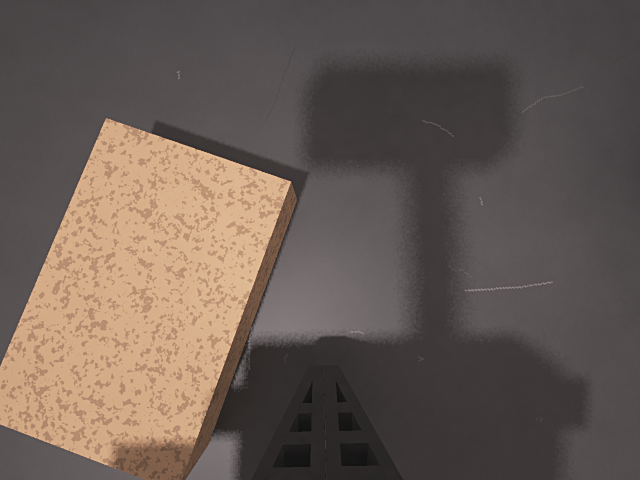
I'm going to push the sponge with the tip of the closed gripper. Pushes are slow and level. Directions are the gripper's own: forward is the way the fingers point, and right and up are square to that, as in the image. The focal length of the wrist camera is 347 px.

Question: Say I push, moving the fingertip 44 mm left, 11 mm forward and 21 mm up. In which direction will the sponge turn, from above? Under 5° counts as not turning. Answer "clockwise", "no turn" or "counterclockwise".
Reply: no turn

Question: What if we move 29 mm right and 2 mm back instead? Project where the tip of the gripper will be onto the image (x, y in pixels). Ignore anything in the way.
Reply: (418, 386)

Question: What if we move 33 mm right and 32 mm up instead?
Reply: (439, 295)
